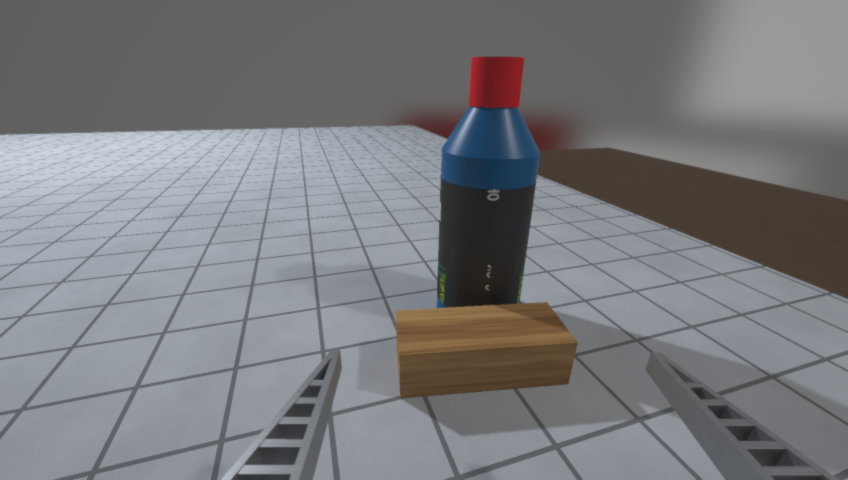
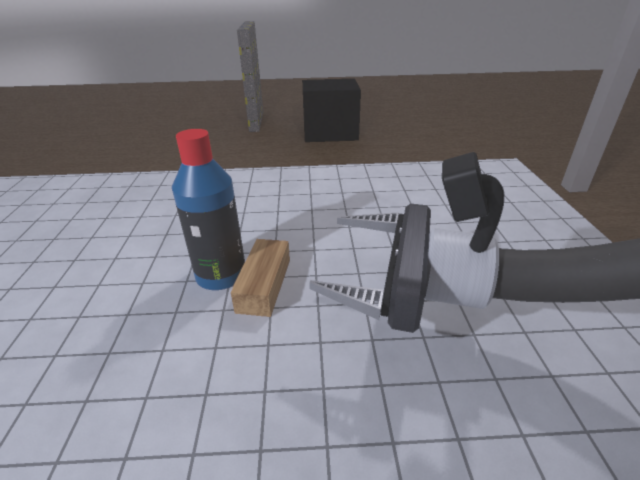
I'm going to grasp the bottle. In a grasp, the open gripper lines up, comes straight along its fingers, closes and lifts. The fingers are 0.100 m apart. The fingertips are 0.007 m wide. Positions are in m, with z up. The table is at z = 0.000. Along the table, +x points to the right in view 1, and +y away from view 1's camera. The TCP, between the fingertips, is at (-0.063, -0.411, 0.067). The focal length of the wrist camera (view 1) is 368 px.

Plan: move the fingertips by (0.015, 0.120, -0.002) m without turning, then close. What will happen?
It's held firmly, and lifts cleanly.

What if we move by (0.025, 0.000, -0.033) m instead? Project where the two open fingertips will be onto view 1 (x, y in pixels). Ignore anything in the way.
(416, 432) and (692, 433)

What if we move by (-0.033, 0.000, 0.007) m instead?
(235, 339) and (551, 342)

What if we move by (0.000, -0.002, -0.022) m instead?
(344, 413) and (634, 414)

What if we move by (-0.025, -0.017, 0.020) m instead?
(224, 343) and (610, 346)
